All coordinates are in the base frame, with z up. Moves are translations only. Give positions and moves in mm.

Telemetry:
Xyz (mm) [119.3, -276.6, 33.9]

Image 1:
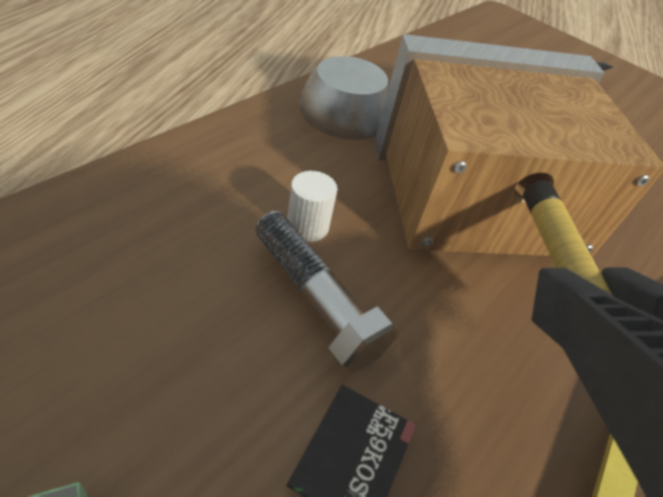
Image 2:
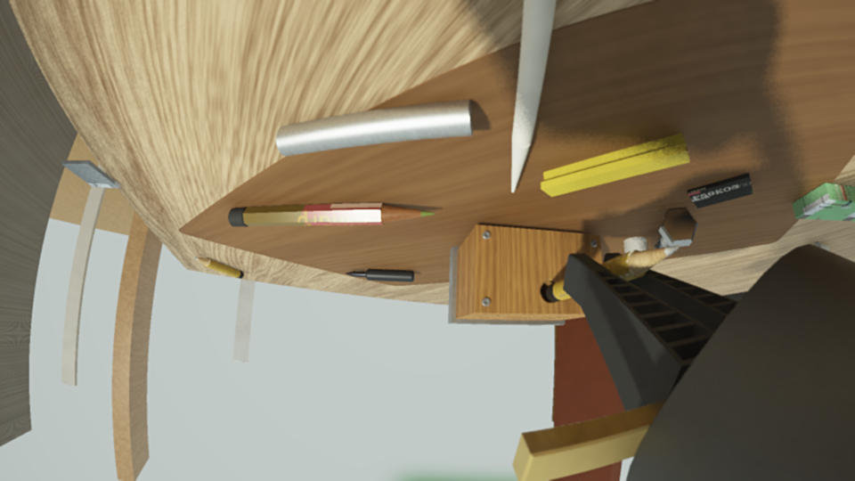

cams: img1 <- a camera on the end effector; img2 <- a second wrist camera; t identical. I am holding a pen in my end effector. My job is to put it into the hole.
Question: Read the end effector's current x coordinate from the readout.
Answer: 119.3 mm

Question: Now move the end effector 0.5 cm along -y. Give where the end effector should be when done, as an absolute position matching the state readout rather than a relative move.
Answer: [119.3, -281.6, 33.9]
